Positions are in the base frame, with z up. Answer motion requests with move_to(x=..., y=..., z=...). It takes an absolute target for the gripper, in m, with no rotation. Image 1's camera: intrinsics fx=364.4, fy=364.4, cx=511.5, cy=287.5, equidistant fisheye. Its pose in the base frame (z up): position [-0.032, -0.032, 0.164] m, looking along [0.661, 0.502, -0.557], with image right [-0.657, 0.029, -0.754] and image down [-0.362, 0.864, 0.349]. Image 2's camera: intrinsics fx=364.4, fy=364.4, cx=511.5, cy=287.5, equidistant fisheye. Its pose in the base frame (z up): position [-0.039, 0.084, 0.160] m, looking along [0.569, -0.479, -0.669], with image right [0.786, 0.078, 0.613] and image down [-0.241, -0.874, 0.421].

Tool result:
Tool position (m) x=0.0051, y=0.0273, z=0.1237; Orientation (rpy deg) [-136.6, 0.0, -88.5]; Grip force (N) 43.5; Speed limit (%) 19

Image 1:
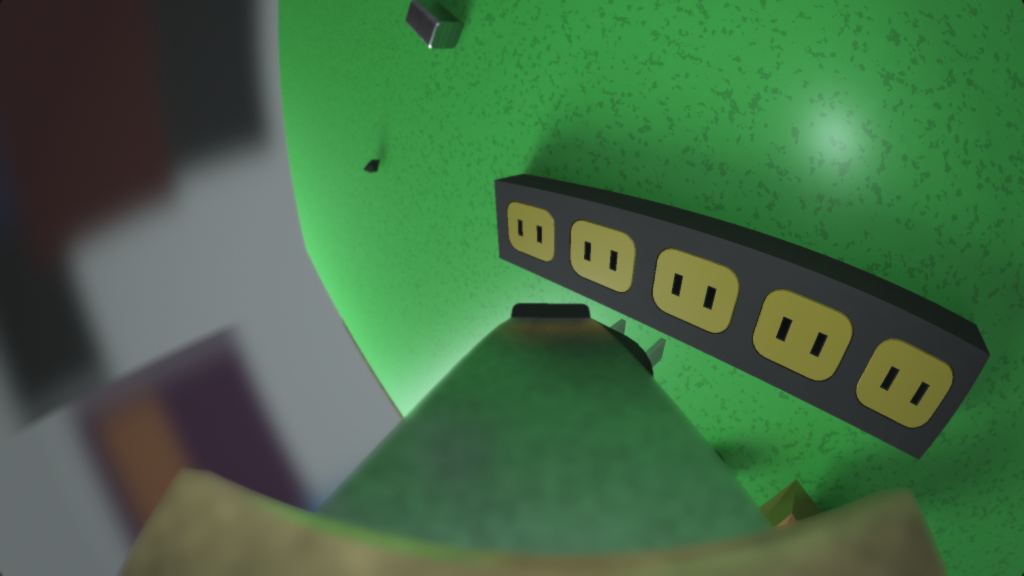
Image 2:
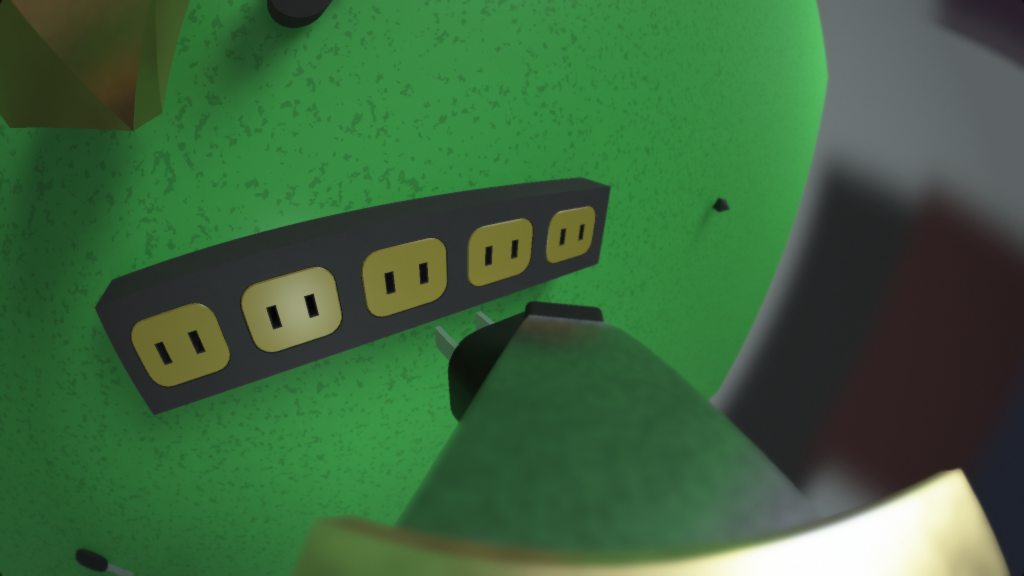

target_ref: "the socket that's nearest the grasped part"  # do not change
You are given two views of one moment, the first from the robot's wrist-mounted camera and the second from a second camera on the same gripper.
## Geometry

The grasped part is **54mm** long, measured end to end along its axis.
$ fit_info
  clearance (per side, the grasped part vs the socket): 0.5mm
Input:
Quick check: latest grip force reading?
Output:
43.5 N
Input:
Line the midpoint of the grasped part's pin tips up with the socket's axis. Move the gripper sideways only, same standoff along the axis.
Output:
move_to(x=0.0051, y=0.0269, z=0.1237)
